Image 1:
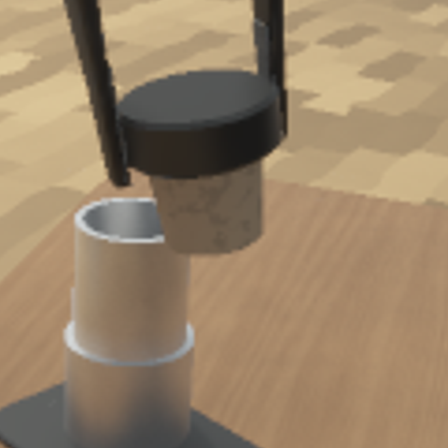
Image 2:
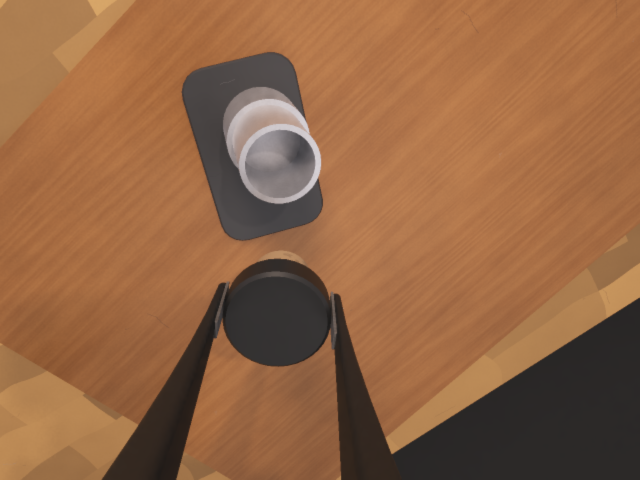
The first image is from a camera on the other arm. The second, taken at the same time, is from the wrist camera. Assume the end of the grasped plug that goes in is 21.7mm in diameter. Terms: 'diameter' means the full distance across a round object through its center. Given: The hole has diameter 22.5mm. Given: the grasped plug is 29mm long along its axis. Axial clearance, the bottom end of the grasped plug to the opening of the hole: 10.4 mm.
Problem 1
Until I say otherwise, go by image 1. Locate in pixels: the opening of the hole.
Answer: [134, 219]
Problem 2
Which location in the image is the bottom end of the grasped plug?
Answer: [214, 233]
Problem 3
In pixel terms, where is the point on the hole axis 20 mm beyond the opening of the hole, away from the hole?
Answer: [137, 133]
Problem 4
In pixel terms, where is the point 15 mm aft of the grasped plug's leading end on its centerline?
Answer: [204, 162]
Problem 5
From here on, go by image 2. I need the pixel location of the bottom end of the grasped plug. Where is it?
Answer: [281, 277]
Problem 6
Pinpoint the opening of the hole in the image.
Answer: [280, 164]
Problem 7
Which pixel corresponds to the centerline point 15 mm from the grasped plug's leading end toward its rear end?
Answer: [279, 299]
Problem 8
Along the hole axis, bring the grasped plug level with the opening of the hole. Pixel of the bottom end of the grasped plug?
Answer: [276, 263]
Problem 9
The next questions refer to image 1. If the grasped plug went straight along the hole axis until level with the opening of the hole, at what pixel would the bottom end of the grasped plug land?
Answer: [211, 281]
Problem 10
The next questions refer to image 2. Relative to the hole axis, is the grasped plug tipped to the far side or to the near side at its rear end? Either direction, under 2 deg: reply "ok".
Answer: Near side
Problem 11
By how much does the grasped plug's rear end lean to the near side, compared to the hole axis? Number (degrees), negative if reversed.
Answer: 6
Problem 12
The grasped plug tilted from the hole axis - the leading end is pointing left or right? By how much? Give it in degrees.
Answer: Right, 9 deg
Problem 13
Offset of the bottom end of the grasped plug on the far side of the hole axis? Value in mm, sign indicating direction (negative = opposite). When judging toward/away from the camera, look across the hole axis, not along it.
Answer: 32
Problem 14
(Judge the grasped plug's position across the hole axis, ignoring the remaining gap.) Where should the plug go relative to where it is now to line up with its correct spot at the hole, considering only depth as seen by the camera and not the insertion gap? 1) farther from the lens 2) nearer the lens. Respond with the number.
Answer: 2
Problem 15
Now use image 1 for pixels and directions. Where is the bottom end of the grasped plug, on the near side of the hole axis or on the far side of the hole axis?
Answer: Near side
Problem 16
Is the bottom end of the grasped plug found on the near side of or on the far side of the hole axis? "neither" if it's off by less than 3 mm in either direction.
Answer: Near side
